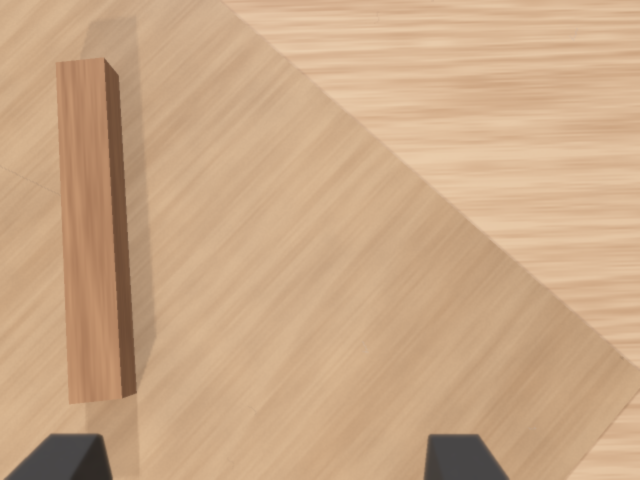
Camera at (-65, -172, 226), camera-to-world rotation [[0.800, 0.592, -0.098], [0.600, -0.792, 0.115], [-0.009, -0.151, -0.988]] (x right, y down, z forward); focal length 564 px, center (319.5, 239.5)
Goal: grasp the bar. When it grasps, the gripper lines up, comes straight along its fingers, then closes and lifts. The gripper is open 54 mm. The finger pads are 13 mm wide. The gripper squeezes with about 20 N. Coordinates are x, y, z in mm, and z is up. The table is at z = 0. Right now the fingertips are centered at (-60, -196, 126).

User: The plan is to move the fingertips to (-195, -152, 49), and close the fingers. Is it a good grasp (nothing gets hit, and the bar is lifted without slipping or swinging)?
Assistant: No.

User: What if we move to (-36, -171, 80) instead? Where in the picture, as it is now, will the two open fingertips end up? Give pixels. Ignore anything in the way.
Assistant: (315, 393) and (529, 393)

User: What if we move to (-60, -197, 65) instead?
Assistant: (188, 411) and (384, 411)

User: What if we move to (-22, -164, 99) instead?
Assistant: (381, 419) and (631, 419)

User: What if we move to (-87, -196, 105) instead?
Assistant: (48, 355) and (304, 355)

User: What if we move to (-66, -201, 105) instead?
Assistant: (109, 439) and (370, 439)

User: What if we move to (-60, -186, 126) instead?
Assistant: (141, 413) and (456, 414)
